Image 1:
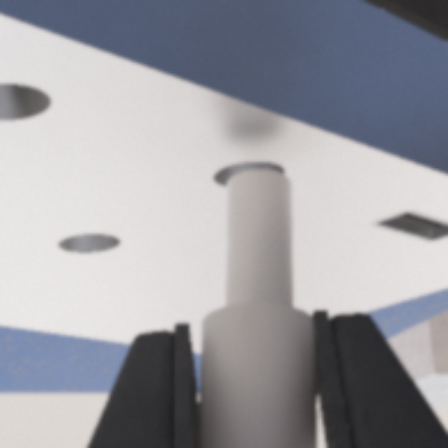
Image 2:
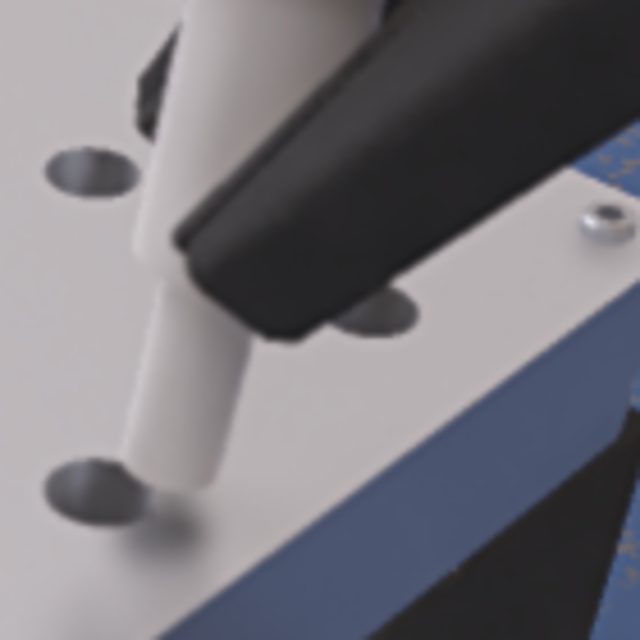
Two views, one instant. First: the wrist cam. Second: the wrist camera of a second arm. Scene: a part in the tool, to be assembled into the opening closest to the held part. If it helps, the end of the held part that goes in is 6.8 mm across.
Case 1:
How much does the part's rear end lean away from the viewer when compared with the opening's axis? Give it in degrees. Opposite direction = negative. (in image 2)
7

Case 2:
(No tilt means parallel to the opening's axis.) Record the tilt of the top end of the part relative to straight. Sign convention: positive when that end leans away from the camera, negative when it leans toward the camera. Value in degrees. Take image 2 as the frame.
7°

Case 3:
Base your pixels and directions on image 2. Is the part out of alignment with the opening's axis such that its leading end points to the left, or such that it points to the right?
Left

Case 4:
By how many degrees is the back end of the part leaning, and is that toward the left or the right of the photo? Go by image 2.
5°, toward the right.
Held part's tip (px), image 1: [259, 184]
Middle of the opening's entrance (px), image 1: [249, 175]
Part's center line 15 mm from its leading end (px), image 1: [258, 322]
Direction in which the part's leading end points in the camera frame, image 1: [0.02, -0.95, 0.32]
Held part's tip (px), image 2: [170, 465]
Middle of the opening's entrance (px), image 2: [99, 492]
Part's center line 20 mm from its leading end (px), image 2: [238, 187]
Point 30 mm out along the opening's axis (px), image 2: [146, 87]
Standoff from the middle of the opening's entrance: 2.8 mm
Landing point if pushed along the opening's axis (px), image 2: [165, 499]
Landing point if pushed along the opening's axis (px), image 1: [257, 158]

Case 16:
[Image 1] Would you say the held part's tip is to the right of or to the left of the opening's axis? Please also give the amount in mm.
1.0 mm right
